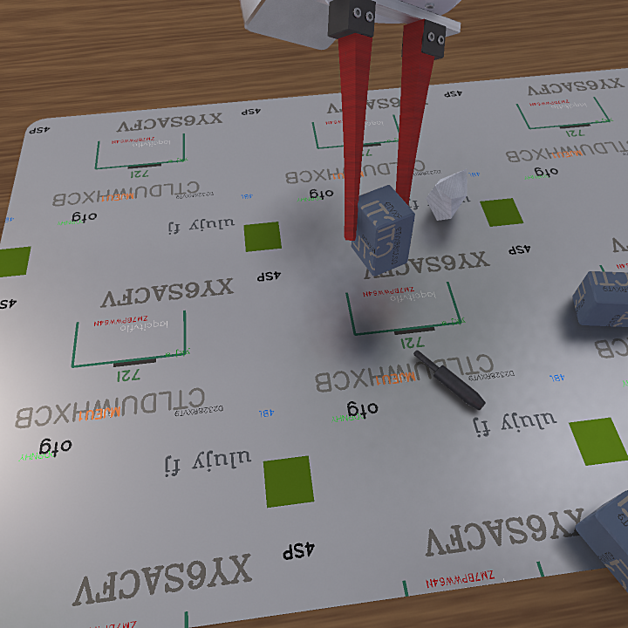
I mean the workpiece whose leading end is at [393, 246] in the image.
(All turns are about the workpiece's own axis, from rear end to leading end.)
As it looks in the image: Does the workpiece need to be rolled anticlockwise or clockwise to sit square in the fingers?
Clockwise

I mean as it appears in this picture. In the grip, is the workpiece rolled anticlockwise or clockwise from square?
Anticlockwise

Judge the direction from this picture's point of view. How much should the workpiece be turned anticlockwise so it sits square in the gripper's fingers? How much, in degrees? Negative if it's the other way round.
-28
